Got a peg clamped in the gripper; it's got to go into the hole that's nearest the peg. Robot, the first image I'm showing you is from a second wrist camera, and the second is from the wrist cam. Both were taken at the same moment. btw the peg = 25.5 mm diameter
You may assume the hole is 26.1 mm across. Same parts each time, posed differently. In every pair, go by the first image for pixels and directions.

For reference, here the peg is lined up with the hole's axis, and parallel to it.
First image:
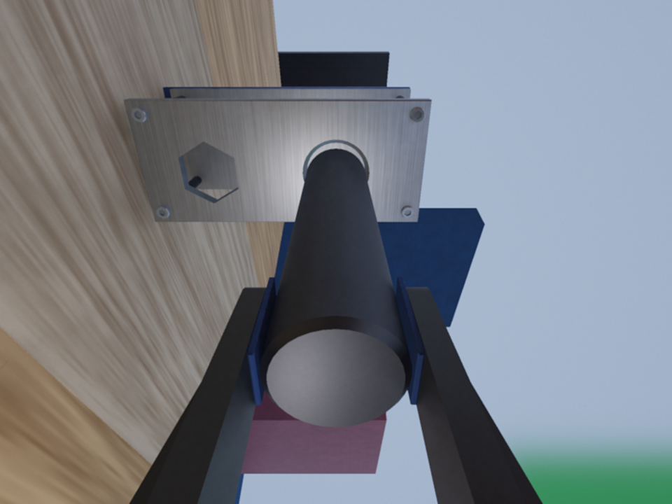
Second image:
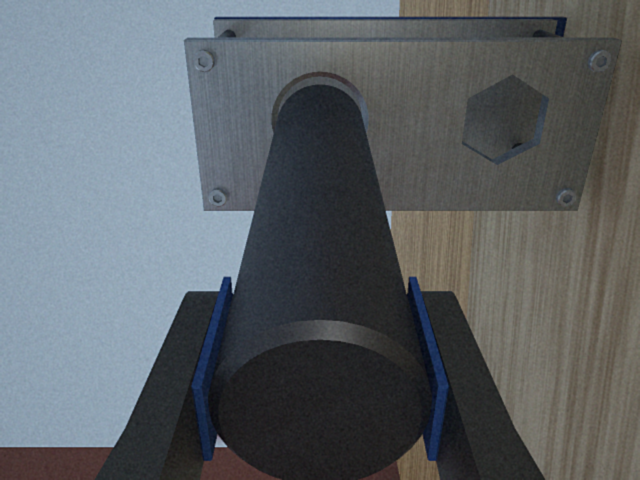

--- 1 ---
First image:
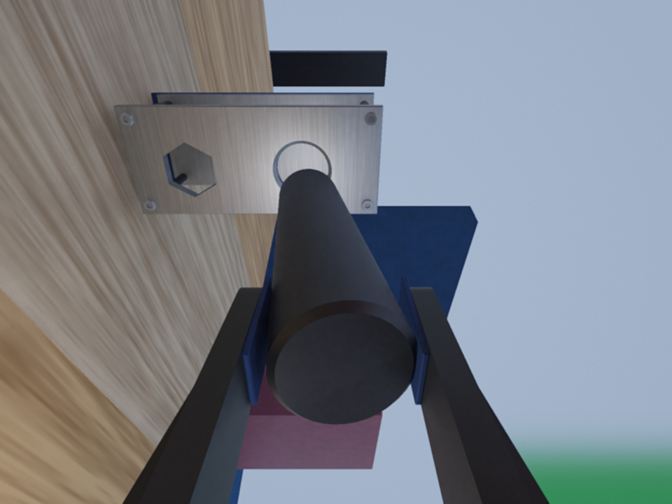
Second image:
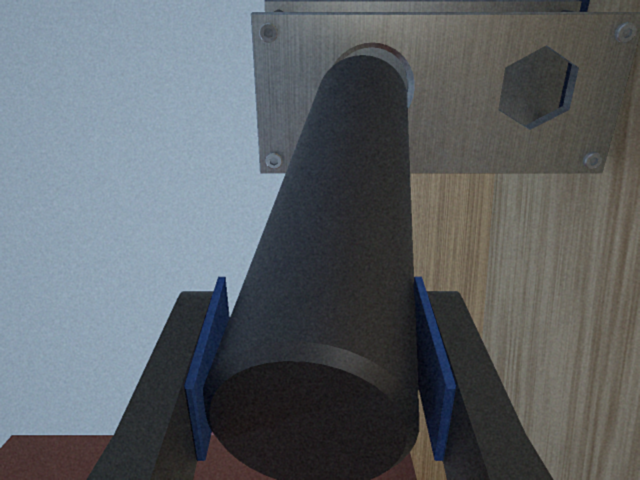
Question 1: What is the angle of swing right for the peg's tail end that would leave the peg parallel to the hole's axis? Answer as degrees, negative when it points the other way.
-5.4
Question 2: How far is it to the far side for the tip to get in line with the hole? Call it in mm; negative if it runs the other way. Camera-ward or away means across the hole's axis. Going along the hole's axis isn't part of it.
-2.2
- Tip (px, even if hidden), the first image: [308, 197]
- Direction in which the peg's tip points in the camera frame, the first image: [-0.12, -0.39, 0.91]

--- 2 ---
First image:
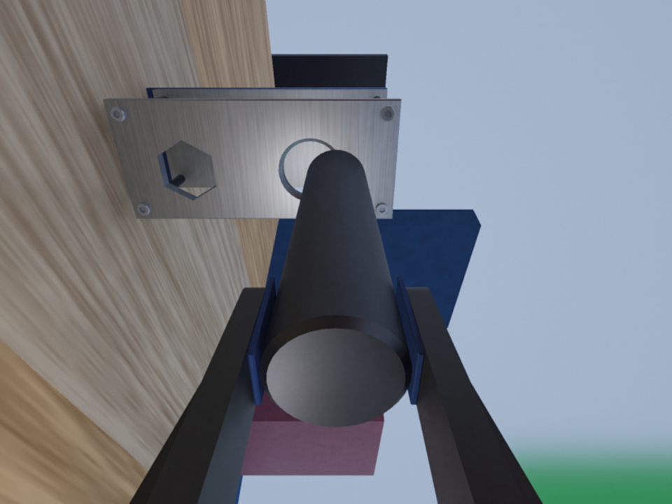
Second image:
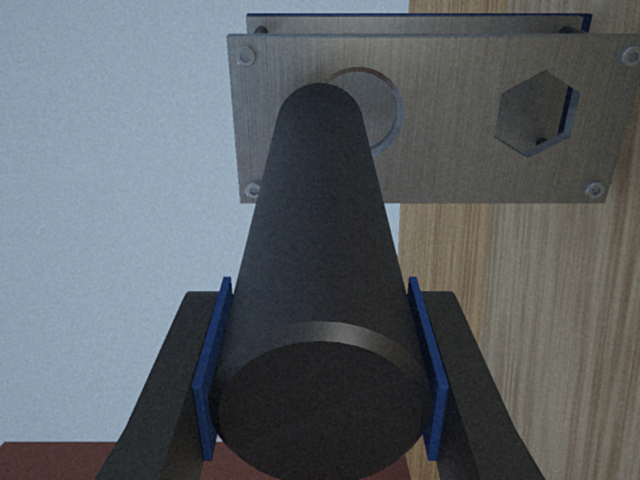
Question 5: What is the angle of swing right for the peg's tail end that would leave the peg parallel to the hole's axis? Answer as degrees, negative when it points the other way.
0.0
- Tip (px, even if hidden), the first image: [336, 178]
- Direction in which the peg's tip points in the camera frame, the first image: [0.00, -0.48, 0.88]

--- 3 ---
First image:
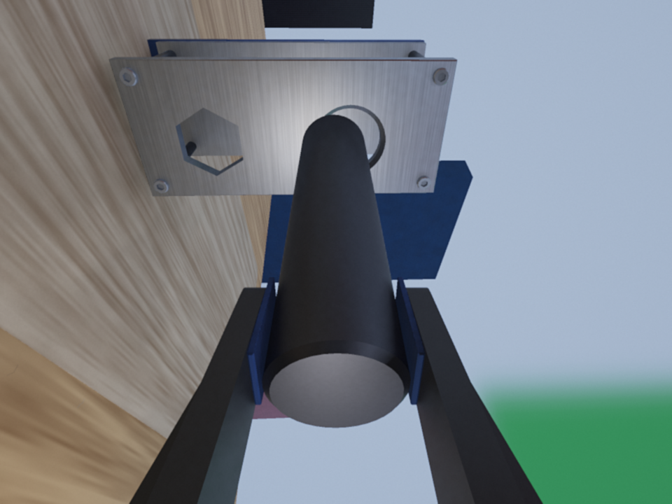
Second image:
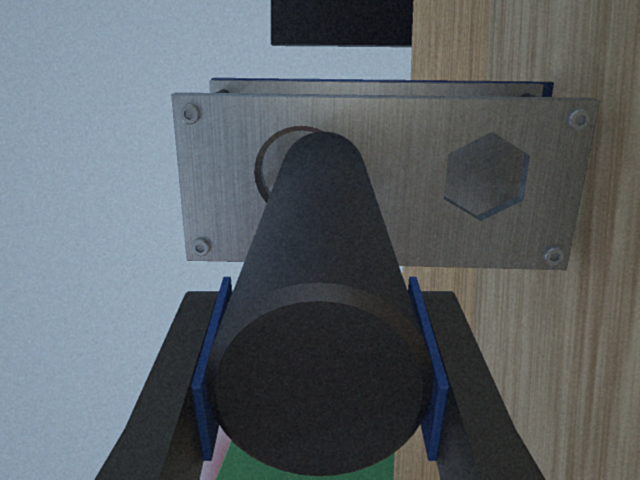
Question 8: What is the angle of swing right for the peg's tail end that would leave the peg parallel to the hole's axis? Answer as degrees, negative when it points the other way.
2.2
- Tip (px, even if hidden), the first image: [333, 145]
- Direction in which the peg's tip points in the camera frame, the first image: [-0.01, -0.61, 0.79]
